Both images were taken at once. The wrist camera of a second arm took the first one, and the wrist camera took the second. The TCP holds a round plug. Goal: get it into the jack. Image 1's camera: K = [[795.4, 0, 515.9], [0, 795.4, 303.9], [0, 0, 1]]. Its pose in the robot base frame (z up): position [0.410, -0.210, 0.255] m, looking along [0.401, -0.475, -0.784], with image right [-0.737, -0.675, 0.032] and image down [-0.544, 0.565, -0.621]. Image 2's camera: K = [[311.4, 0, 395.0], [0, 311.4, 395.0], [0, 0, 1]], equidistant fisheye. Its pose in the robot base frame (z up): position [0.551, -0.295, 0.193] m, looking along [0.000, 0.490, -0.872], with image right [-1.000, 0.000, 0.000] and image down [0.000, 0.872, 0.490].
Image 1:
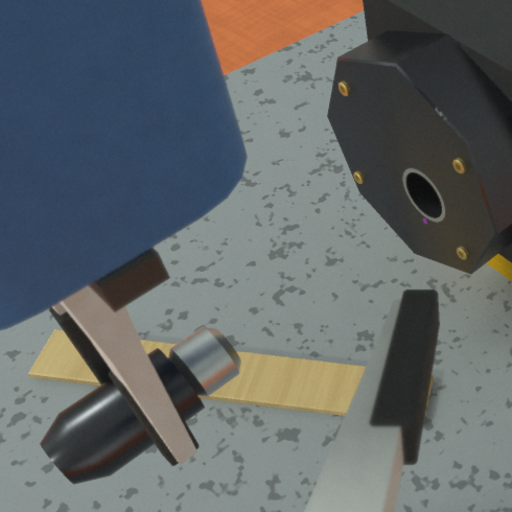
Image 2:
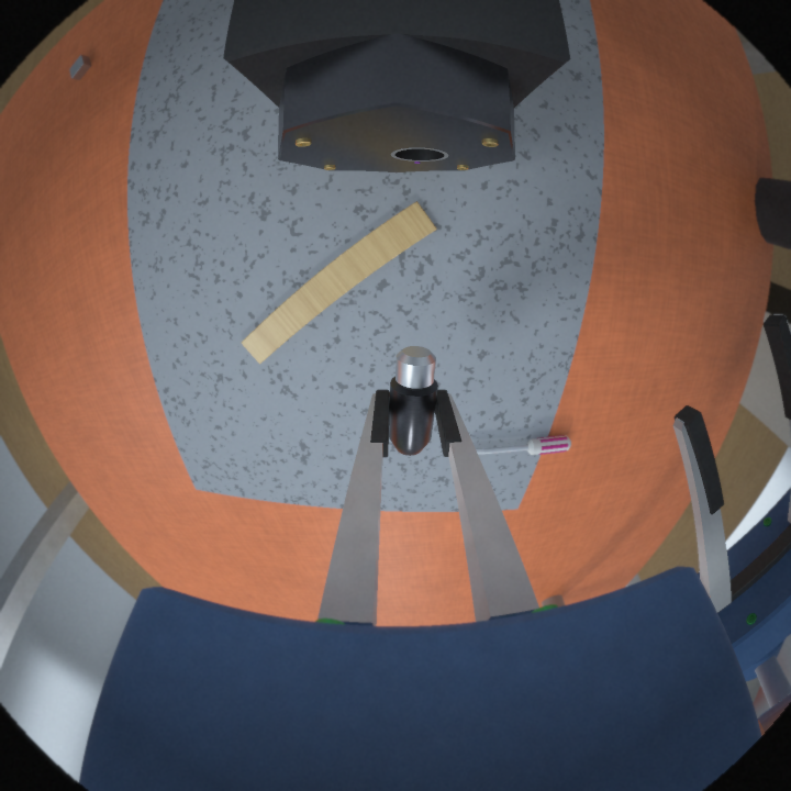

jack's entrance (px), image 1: (423, 195)
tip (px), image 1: (228, 345)
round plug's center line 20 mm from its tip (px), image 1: (160, 392)
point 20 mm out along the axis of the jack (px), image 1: (372, 230)
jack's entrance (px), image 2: (419, 154)
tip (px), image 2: (416, 351)
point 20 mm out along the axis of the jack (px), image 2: (419, 212)
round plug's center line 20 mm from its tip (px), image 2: (413, 396)
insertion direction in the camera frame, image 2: [0.00, -0.87, -0.49]
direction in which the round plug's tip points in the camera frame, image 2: [0.04, -0.85, -0.53]
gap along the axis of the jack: 71 mm
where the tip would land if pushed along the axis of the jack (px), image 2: (419, 158)
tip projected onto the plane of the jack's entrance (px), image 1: (425, 208)

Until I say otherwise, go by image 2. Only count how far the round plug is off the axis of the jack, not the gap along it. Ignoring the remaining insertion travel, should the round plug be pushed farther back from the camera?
No.

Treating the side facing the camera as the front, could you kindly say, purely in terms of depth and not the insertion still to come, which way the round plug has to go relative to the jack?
Toward the front

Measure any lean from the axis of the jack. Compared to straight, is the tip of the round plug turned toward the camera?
Yes

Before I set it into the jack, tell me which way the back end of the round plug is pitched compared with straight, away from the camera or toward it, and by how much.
Away from the camera by 2°

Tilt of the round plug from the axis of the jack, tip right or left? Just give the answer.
right

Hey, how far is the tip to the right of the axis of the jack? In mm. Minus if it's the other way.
0
